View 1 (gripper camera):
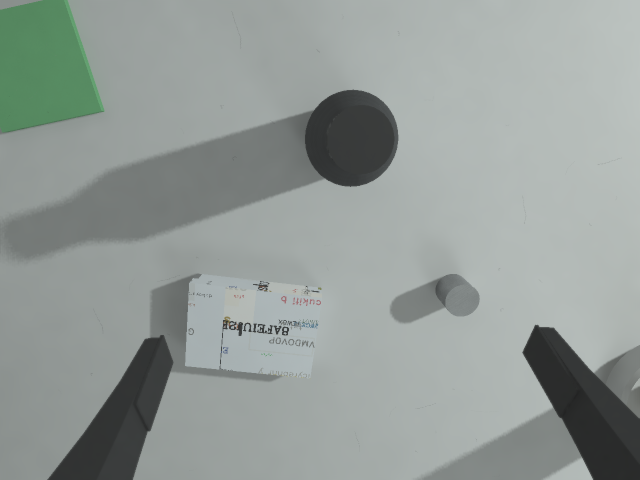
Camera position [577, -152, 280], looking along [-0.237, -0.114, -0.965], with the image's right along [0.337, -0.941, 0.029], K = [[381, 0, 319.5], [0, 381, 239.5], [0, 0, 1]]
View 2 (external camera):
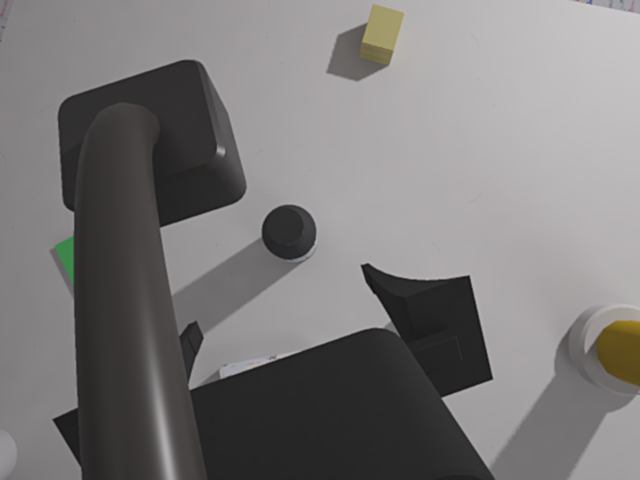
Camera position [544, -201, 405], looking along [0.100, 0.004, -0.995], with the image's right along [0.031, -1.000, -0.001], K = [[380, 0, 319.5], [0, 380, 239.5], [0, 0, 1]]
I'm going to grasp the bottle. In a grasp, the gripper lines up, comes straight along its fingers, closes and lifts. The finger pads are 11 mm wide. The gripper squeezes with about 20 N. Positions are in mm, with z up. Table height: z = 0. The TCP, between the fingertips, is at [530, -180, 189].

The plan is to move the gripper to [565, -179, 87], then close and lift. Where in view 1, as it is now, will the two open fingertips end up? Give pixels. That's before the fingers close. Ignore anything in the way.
[256, 181] and [445, 177]

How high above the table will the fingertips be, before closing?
87 mm

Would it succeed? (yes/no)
no

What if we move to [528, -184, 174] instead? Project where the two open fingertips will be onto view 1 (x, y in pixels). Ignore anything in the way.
[198, 330] and [508, 322]

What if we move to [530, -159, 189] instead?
[85, 324] and [455, 314]

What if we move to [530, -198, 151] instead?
[254, 307] and [514, 300]

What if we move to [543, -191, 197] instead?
[215, 332] and [607, 321]
